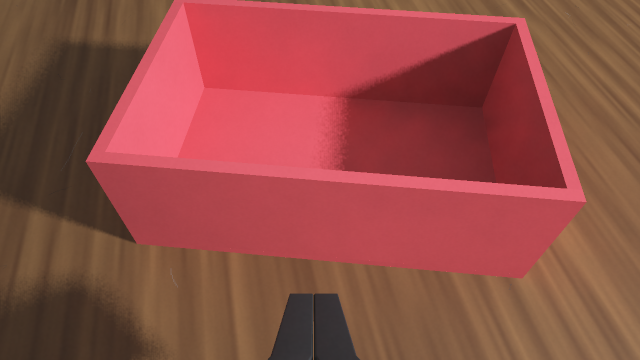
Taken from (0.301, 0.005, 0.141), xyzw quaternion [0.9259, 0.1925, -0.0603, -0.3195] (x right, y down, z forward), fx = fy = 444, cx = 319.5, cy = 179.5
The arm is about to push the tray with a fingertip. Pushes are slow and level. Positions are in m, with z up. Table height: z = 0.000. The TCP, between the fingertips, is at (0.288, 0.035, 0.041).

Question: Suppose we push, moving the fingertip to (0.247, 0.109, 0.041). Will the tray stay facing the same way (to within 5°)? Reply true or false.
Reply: false

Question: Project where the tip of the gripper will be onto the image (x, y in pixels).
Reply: (289, 89)

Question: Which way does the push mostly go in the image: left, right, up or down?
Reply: up

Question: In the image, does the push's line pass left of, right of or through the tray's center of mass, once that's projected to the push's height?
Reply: Left of it

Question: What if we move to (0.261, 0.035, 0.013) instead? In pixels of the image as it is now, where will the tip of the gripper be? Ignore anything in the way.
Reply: (227, 334)

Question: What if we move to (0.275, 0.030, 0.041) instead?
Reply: (250, 337)

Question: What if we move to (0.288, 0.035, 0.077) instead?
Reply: (313, 265)

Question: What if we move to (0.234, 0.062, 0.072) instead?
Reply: (148, 90)

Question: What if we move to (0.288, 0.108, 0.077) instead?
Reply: (430, 25)
